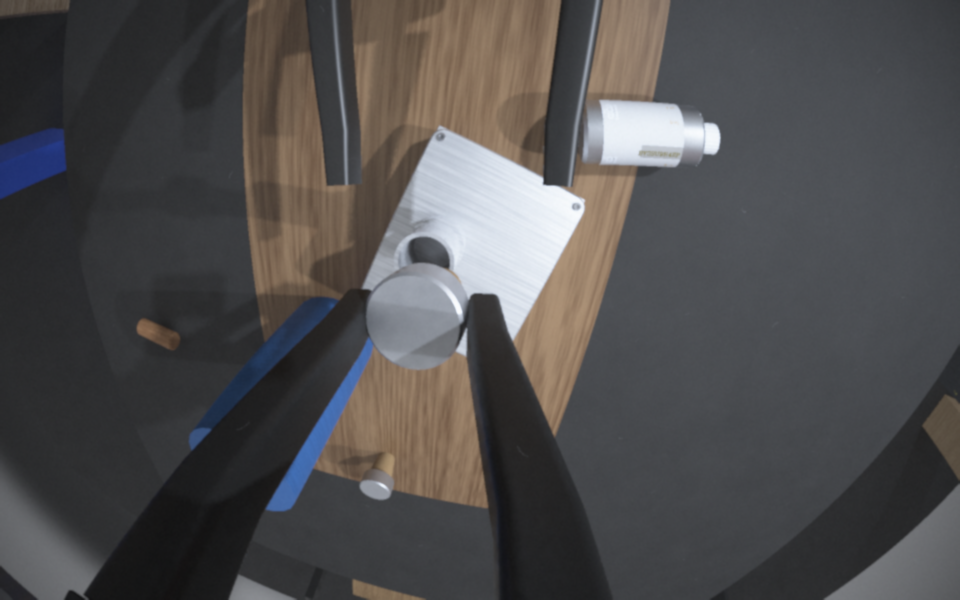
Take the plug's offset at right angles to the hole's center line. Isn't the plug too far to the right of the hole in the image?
Yes
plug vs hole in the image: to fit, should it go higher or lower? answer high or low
high
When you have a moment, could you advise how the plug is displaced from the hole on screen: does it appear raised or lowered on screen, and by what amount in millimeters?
Lowered, 7.8 mm
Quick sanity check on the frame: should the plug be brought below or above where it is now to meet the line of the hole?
Above
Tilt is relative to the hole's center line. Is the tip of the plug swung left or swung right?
It's swung right.
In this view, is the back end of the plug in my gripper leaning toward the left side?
Yes
